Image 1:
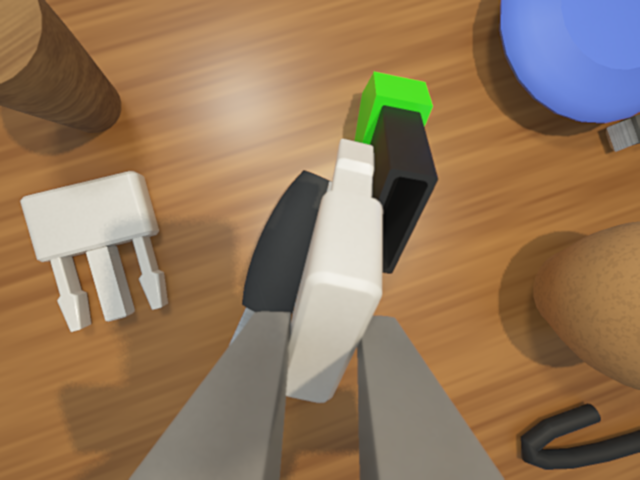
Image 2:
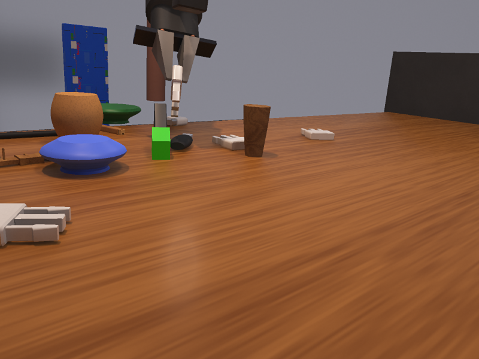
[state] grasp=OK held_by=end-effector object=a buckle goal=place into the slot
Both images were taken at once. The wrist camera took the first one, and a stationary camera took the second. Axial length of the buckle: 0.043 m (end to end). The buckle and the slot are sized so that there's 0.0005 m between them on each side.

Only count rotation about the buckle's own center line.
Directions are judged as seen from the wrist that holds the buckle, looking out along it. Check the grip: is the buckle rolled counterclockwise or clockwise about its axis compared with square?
clockwise
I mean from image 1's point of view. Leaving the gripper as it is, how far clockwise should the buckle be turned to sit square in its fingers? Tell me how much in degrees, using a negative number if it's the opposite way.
-10.3
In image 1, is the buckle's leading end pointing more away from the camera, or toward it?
away
